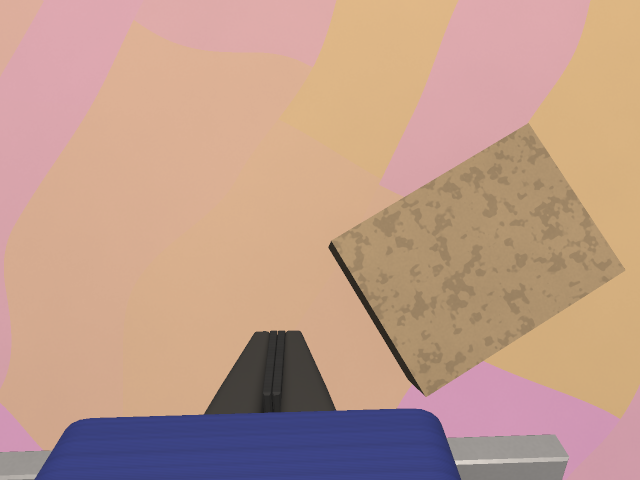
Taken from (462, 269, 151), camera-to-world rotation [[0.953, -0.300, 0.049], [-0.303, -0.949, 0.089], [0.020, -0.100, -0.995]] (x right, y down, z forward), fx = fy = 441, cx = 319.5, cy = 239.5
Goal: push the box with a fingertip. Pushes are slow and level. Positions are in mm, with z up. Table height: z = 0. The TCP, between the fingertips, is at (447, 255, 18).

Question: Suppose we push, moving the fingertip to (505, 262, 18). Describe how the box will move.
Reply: It slides along with almost no turn.
